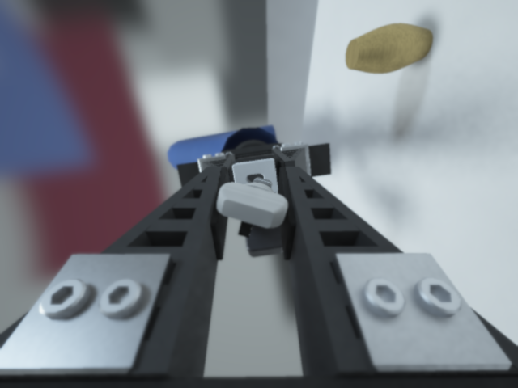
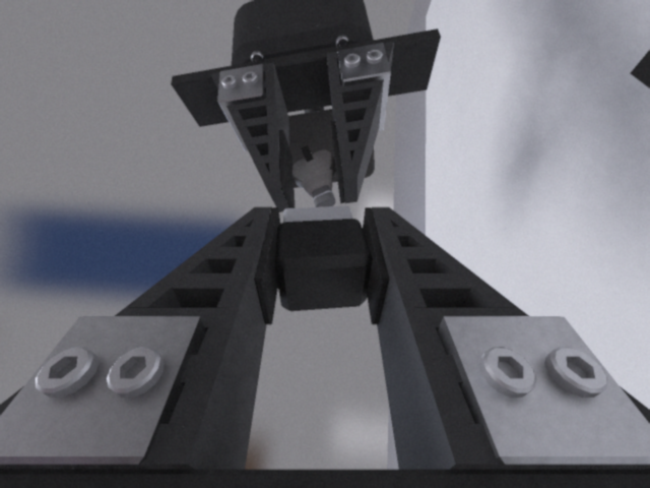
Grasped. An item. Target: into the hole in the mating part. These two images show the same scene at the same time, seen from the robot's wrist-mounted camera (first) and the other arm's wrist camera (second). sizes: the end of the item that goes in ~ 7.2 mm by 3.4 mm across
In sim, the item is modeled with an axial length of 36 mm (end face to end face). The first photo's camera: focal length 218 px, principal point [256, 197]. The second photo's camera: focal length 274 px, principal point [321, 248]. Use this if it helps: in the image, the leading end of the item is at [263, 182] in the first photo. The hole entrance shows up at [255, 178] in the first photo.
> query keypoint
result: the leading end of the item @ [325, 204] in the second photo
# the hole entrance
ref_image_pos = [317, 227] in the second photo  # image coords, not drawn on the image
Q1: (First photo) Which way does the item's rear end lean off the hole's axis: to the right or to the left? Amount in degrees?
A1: 4° left
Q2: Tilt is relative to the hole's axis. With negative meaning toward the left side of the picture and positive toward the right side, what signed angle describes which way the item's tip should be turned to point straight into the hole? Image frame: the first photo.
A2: -4°
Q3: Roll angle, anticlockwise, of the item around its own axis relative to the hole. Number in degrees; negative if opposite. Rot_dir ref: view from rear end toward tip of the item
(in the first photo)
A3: -22
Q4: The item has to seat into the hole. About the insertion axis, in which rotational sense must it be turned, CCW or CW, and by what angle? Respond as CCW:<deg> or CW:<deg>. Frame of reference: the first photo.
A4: CCW:22
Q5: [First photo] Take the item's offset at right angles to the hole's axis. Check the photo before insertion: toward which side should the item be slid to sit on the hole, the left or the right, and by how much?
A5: The left, 3.8 mm
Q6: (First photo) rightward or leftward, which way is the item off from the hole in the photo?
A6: rightward
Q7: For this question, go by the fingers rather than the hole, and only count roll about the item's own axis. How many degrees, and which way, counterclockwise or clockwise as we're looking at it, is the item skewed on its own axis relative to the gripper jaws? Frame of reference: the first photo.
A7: 14 degrees clockwise
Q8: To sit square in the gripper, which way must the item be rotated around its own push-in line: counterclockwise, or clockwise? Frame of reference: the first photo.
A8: It must be rotated counterclockwise, by 14 degrees.
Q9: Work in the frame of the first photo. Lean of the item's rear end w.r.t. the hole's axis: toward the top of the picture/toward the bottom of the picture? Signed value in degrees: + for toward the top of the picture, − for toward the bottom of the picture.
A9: -1
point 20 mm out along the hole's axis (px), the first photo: [251, 187]
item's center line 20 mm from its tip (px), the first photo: [256, 196]
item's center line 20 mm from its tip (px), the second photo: [316, 176]
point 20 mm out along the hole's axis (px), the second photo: [312, 194]
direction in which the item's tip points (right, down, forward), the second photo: [0.17, 0.65, -0.74]
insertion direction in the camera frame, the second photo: [0.09, 0.65, -0.75]
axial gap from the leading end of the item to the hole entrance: 12.4 mm
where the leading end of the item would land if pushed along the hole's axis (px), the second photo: [330, 226]
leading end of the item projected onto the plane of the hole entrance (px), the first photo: [263, 178]
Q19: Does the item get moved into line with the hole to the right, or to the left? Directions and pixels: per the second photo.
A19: left
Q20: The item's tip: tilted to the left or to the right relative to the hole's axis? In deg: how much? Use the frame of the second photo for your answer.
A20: 4° right
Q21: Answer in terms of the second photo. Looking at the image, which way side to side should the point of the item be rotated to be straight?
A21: Left
